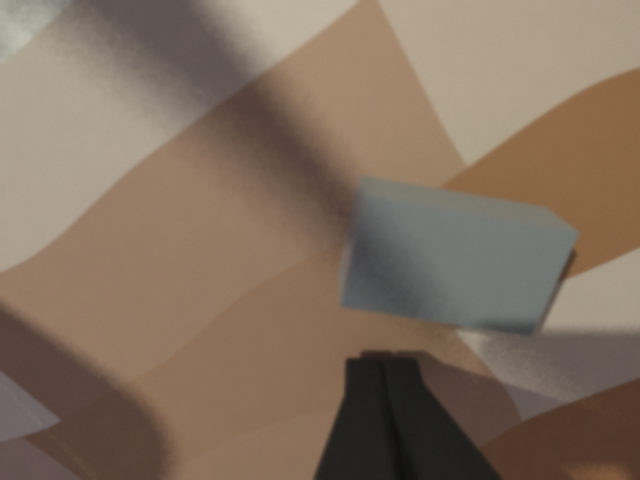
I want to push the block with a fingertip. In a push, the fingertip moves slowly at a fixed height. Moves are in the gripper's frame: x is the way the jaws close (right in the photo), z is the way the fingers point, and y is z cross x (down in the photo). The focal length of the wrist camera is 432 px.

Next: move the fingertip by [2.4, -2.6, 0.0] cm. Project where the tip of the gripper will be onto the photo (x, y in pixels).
[494, 290]

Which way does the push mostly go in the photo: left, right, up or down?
right

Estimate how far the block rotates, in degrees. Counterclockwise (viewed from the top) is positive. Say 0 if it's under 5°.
18

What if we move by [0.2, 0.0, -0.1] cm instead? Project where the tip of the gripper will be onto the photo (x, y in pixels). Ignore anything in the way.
[388, 385]

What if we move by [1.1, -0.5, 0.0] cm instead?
[428, 368]

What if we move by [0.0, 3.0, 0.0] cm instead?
[373, 467]

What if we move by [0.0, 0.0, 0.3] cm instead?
[379, 373]

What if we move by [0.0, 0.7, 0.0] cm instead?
[378, 402]
